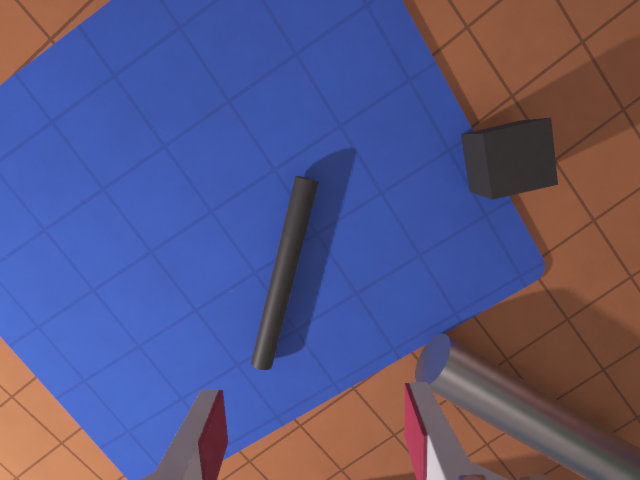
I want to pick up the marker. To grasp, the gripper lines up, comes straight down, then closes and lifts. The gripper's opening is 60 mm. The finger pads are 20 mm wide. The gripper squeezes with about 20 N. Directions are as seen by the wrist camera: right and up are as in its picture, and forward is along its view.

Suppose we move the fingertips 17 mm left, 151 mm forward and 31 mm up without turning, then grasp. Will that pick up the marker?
No
